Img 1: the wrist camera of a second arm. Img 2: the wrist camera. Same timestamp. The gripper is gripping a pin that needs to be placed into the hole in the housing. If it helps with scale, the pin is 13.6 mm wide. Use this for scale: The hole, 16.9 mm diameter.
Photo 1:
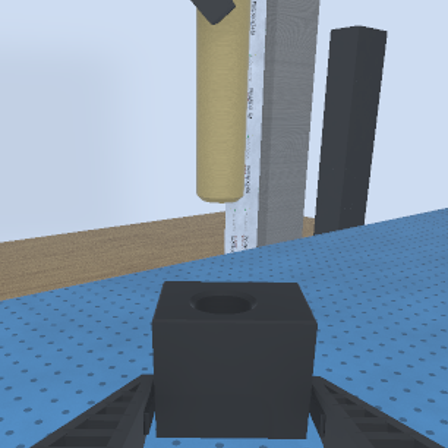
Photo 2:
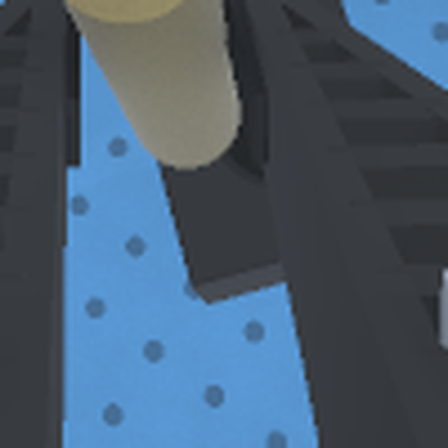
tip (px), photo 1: (220, 199)
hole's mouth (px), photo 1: (223, 301)
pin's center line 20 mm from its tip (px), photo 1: (221, 125)
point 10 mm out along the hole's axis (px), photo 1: (223, 267)
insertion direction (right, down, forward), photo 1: [-0.01, 0.92, 0.38]
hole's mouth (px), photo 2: (276, 118)
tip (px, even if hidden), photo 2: (186, 115)
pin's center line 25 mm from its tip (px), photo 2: (171, 73)
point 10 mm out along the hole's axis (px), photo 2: (275, 105)
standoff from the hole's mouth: 26.7 mm
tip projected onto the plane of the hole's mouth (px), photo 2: (199, 149)
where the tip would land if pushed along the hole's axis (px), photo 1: (218, 287)

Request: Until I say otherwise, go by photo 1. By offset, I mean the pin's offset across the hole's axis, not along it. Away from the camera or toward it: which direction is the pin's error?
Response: Away from the camera.

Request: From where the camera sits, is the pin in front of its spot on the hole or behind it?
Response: behind

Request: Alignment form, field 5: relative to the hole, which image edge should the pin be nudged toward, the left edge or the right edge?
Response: Right edge

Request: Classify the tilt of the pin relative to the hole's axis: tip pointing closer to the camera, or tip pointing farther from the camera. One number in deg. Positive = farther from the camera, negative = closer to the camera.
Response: 0
